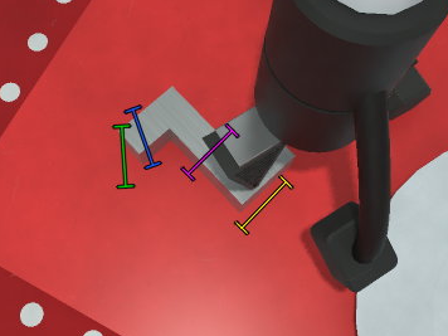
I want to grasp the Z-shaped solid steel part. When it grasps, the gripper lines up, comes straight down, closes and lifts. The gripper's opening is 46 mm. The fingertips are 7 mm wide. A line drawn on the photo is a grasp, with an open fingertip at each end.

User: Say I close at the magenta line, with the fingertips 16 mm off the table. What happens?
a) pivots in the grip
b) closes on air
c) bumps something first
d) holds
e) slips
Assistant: d
